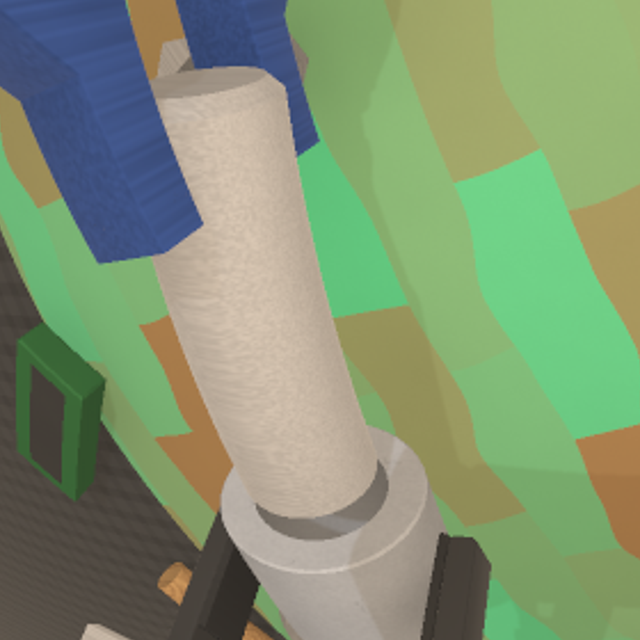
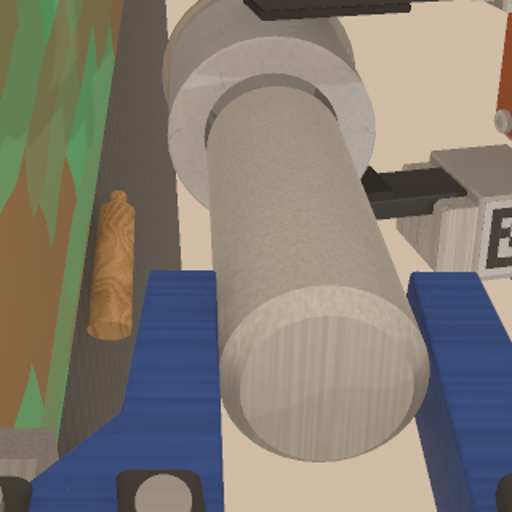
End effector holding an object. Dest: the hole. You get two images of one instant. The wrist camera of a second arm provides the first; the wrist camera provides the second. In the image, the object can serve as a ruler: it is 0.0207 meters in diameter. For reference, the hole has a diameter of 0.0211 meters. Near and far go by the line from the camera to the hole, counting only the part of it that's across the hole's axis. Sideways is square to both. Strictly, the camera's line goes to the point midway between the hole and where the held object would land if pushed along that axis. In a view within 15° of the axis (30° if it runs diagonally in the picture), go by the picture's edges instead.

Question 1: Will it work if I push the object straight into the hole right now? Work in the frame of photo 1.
Yes. It's lined up and straight, so slide it straight in.
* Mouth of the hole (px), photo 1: [320, 488]
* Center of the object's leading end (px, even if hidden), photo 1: [313, 476]
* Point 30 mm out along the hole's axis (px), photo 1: [255, 322]
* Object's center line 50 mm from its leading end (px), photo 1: [210, 151]
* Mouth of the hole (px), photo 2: [271, 136]
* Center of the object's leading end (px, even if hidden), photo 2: [273, 144]
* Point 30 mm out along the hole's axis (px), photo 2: [292, 231]
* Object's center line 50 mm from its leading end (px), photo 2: [315, 339]
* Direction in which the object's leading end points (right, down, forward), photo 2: [0.01, -0.33, 0.94]
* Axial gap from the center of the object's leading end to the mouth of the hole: 2.7 mm
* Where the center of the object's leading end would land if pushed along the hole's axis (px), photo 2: [272, 137]
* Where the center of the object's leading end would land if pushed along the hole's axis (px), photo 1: [319, 488]
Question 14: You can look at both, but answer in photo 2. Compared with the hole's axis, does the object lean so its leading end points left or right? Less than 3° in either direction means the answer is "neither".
neither
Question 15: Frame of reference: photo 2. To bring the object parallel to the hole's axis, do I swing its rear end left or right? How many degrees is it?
0.0°
